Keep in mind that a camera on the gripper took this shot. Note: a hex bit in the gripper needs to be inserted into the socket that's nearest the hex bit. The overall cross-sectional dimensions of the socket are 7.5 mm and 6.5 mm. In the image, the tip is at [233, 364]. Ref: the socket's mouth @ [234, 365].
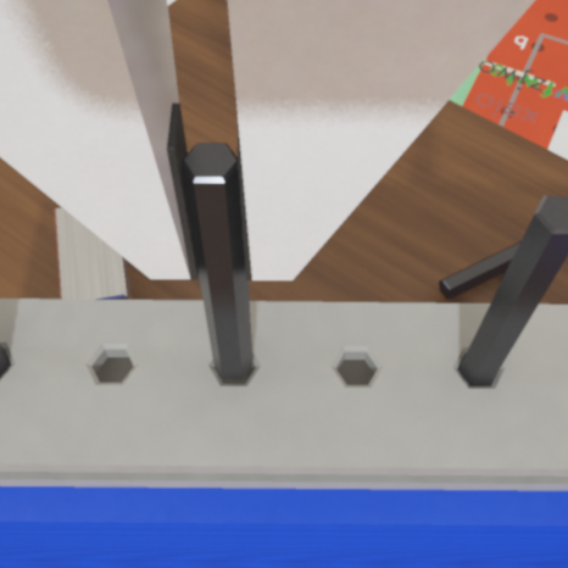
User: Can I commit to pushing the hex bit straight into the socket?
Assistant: Yes. It's lined up and straight, so guide it straight in.
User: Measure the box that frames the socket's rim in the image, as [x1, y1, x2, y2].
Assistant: [214, 348, 254, 382]
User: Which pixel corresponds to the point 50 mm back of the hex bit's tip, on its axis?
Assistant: [212, 180]
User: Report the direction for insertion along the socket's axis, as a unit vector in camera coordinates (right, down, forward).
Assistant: [-0.01, 0.52, 0.85]
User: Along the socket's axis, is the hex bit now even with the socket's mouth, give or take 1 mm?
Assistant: Yes
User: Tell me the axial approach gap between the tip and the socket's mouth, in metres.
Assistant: 0.0002 m
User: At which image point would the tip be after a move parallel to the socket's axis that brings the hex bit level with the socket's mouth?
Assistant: [233, 365]
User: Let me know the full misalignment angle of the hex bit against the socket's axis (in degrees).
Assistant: 0°
